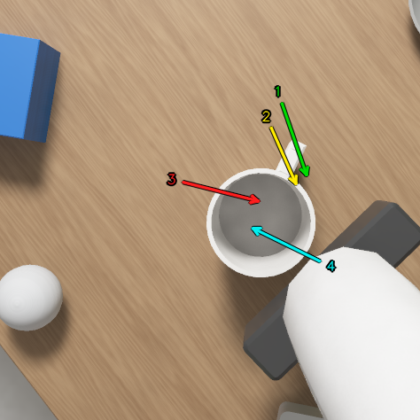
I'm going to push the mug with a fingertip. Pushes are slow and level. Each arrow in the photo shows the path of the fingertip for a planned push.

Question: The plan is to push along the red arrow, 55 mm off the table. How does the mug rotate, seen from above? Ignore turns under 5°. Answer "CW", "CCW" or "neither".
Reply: CW
